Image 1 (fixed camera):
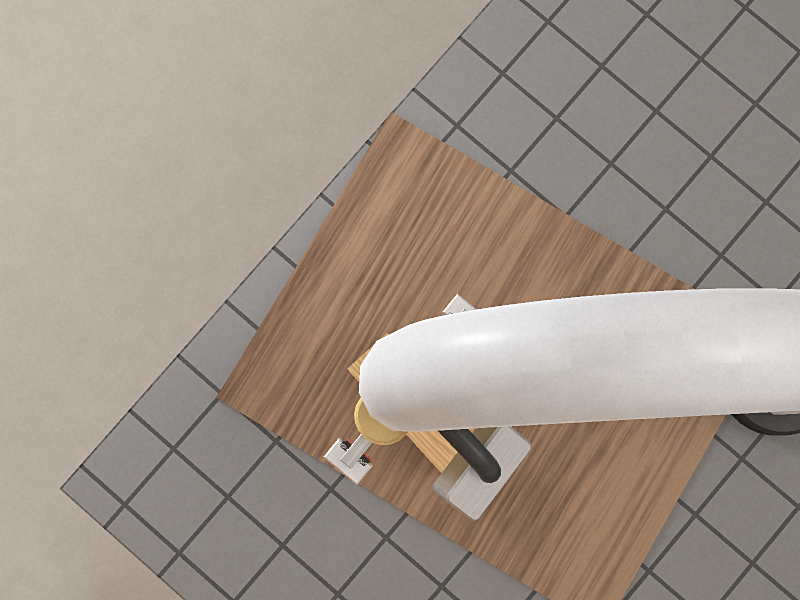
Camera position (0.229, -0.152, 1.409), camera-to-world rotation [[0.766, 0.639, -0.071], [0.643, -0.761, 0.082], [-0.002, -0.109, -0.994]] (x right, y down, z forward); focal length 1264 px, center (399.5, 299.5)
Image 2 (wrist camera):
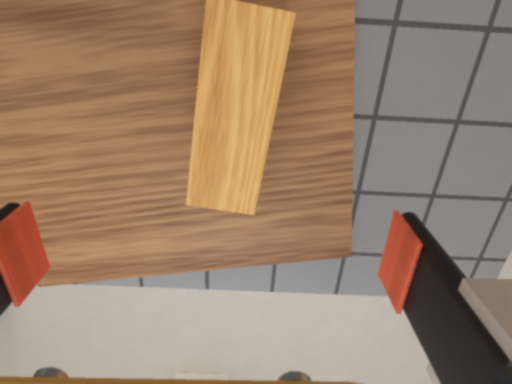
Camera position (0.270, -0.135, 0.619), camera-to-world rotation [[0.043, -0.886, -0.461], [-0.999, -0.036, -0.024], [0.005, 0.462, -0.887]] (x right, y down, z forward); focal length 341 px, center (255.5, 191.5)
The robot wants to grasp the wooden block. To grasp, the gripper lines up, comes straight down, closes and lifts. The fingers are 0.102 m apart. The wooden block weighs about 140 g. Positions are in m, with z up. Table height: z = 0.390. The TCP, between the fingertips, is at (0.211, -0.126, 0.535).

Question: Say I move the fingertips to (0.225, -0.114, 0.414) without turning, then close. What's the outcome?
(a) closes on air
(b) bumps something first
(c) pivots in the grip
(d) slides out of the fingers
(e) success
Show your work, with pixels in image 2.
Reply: Open fingertips: (129, 96) and (301, 101)
Their height above the table: 0.024 m
Way in: clear.
The fingers overlap it by 0.028 m from their tips.
Width at the pads: 0.041 m
Once gripped, the pads press on it head-on.
Weight: about 140 g
Center of mass: (236, 109), 0.006 m horizontally from the middle of where it's gripped
The pads can hold that.
Answer: e
